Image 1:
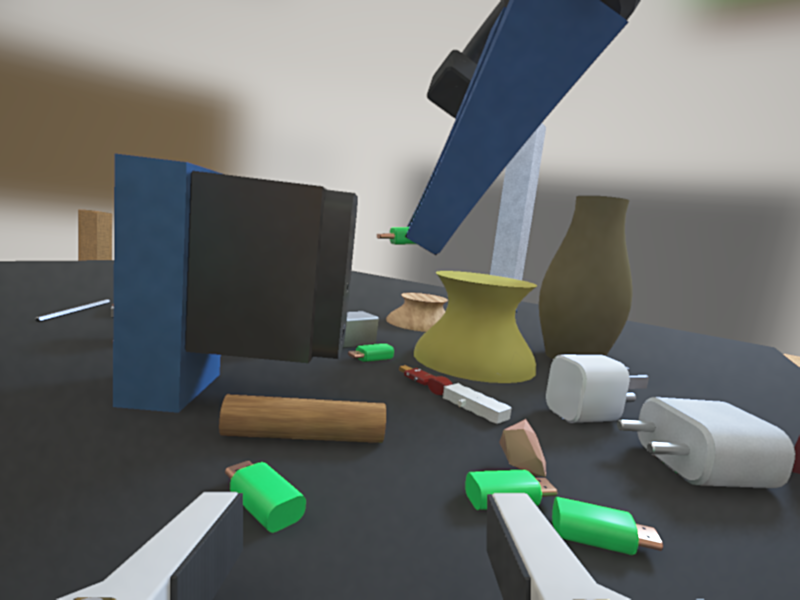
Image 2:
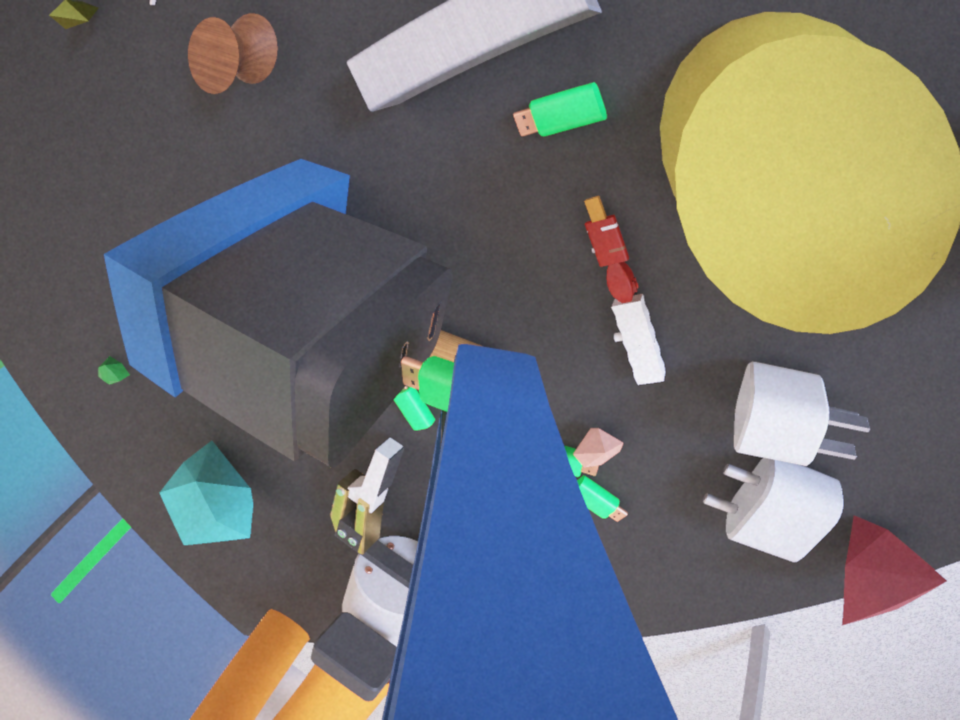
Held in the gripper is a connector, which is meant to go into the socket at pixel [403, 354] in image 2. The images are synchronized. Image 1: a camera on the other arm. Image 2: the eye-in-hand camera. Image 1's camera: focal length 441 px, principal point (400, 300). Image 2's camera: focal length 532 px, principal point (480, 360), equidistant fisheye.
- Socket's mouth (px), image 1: (347, 287)
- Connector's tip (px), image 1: (378, 236)
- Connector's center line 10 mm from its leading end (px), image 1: (398, 235)
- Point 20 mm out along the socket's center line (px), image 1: (392, 292)
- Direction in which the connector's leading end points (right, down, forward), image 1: [-0.96, 0.05, -0.28]
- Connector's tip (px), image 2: (404, 370)
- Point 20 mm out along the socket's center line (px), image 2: (461, 382)
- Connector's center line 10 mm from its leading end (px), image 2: (437, 382)
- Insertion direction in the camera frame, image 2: [-0.89, -0.41, 0.17]
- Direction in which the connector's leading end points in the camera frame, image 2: [-0.87, -0.28, 0.40]
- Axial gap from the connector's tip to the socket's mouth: 11.0 mm
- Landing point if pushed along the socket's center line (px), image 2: (367, 352)
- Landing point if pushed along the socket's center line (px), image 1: (354, 233)

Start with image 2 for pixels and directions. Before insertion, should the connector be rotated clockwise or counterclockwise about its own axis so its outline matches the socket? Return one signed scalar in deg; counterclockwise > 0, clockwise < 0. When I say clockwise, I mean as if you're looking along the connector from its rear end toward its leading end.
0

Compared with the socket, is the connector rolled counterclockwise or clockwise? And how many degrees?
0°

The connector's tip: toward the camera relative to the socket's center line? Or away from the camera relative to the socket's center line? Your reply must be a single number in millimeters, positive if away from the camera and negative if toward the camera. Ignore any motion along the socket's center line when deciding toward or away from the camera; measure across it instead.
-28.8

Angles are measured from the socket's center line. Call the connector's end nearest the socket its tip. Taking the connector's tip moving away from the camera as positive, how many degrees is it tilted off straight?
15°

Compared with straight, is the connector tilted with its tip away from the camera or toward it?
It's tilted with its tip away from the camera.

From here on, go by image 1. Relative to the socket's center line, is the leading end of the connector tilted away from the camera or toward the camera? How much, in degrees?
Toward, 14°

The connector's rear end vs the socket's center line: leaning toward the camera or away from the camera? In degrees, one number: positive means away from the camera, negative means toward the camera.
14

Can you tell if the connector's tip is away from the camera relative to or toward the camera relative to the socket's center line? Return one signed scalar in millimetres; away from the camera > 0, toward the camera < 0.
15.3

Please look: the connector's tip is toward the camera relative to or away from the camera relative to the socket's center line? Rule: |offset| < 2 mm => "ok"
Away
